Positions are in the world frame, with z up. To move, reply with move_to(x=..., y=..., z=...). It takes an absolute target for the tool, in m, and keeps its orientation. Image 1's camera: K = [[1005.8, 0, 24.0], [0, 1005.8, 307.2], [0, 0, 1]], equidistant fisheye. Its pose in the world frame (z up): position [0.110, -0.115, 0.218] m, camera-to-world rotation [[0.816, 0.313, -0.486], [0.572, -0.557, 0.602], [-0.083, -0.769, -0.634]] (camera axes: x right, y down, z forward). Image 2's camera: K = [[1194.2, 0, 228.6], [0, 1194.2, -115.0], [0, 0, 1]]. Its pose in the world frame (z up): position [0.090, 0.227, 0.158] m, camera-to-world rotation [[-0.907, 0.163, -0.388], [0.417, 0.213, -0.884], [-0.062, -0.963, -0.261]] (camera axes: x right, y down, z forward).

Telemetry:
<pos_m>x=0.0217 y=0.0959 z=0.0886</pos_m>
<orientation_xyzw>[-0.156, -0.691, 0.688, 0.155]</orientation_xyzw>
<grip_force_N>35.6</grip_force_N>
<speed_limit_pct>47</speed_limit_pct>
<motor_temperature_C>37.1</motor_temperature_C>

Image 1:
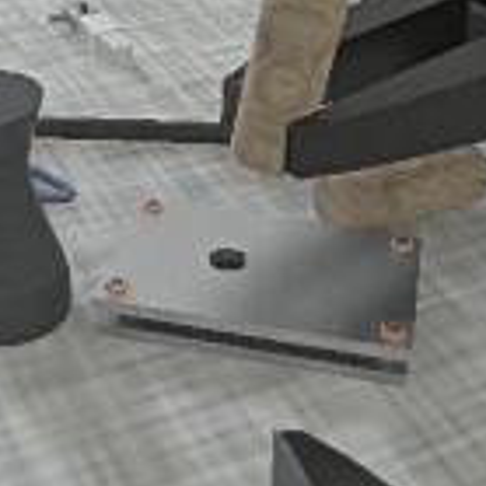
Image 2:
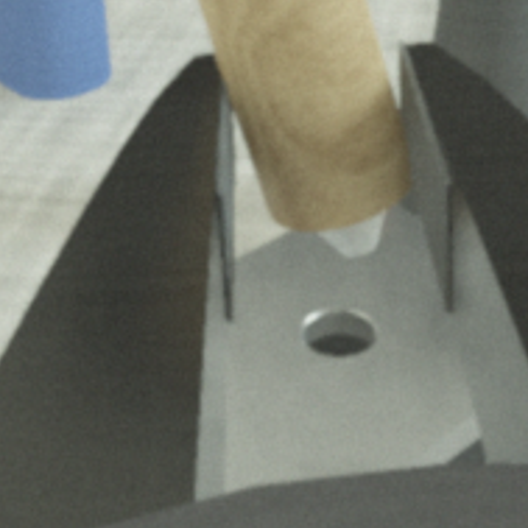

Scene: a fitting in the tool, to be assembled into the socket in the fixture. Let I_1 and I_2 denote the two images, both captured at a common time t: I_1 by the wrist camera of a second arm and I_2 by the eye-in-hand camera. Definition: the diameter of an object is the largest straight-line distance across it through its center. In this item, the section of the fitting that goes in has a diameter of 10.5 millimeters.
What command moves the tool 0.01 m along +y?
move_to(x=0.0217, y=0.1059, z=0.0886)
